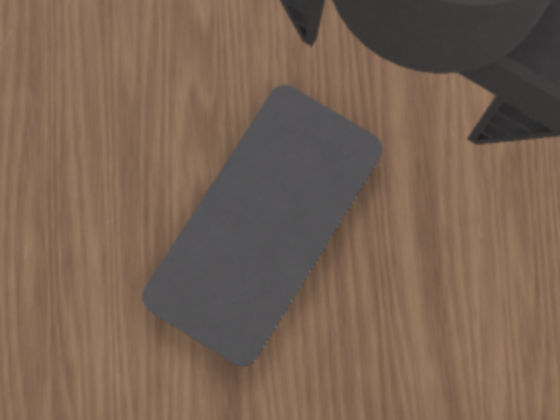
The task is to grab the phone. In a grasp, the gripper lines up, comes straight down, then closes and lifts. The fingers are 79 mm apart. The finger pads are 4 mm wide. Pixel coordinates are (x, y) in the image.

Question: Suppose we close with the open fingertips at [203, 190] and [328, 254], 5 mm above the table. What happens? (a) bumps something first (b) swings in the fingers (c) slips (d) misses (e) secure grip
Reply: e
